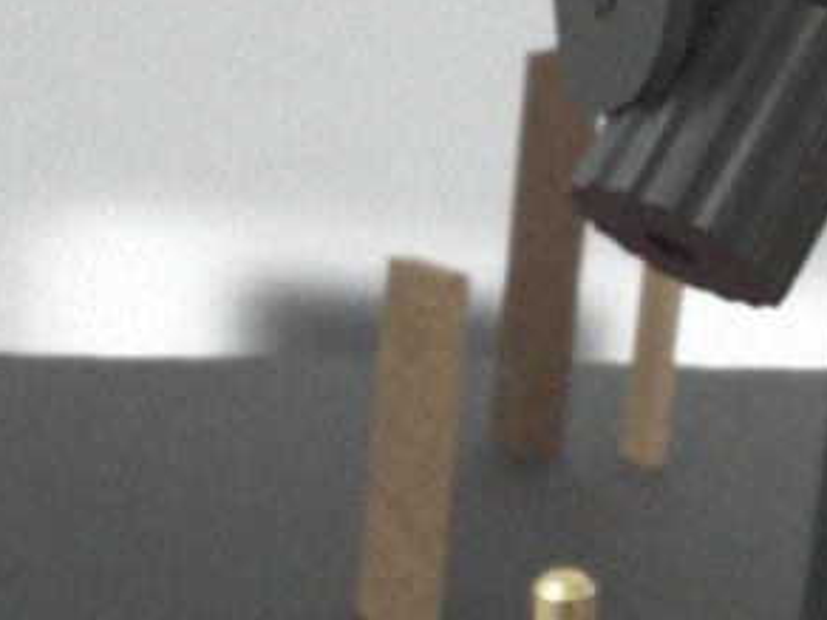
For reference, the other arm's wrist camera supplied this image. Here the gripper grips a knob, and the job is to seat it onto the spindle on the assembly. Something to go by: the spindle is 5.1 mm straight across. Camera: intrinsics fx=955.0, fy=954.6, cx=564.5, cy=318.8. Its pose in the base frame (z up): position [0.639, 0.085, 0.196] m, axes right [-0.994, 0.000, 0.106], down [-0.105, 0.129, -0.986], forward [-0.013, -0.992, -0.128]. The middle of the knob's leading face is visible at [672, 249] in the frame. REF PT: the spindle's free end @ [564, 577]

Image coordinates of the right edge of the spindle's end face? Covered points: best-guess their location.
[584, 577]
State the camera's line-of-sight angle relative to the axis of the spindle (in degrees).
67.6°
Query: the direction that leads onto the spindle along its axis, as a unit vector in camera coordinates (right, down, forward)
[0.00, 0.99, 0.13]
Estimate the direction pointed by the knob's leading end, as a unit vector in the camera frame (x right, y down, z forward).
[-0.49, 0.86, -0.13]
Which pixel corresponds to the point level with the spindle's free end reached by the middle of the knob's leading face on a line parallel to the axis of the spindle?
[667, 554]
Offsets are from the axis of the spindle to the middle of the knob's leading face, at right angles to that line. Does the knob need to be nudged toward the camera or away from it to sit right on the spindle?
Toward it
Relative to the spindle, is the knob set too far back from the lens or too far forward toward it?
Too far back from the lens, 5.7 mm.
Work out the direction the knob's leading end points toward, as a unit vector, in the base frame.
[0.40, 0.24, -0.89]
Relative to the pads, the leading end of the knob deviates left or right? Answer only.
Left
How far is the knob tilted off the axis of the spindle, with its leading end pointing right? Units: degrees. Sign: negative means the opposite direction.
-28.4
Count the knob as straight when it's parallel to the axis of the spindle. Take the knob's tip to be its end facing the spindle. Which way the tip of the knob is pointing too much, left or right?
It points too much to the left.
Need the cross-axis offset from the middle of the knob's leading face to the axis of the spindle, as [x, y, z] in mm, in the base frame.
[9.2, 5.1, -1.0]
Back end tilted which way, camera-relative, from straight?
Away from the camera.
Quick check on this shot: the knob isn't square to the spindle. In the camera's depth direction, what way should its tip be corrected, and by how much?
Away from the camera, 17.6°
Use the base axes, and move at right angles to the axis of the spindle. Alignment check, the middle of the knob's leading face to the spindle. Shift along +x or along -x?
+x
